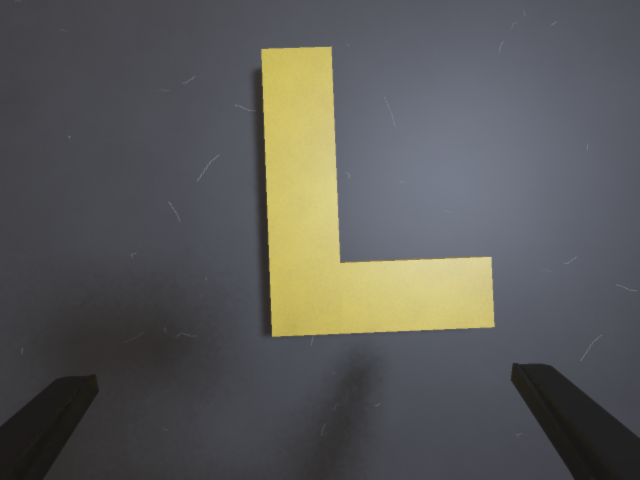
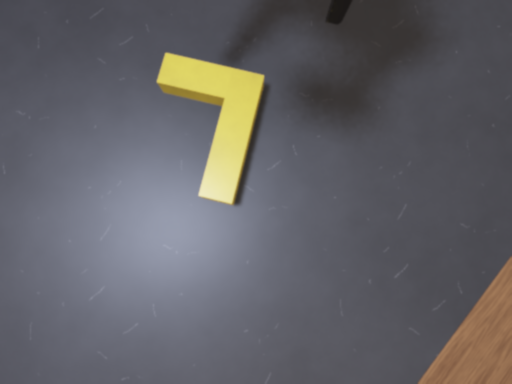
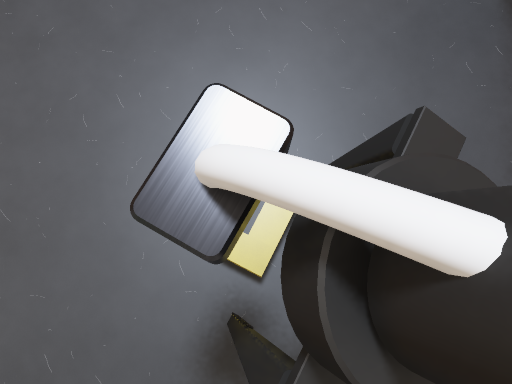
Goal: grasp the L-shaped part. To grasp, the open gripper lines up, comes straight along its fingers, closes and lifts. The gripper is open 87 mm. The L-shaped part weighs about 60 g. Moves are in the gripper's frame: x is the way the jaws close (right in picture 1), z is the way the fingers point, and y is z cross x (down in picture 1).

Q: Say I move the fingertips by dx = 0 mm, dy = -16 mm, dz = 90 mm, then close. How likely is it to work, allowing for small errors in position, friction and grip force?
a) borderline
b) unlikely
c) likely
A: c

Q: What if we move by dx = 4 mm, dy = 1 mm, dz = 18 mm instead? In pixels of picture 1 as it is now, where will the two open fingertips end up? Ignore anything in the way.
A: (145, 341) and (500, 332)

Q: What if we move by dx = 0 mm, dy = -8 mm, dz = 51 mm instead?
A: (159, 259) and (449, 253)

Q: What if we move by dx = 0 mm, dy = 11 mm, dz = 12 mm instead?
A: (124, 391) and (487, 381)

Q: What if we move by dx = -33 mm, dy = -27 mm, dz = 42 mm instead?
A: (19, 207) and (342, 200)

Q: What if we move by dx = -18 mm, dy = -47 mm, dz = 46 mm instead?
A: (67, 128) and (397, 122)

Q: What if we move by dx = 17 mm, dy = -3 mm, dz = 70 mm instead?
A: (227, 250) and (484, 245)

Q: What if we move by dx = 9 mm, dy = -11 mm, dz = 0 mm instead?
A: (133, 333) and (559, 322)
